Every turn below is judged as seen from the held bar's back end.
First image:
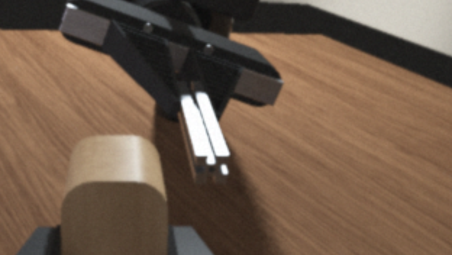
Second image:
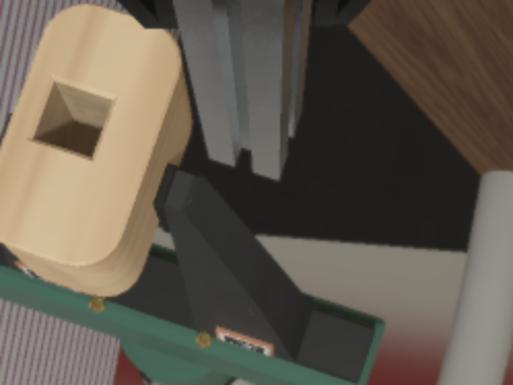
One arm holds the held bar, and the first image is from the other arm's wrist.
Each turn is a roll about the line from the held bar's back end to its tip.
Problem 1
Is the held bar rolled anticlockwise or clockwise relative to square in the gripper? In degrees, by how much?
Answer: Clockwise, 19 deg
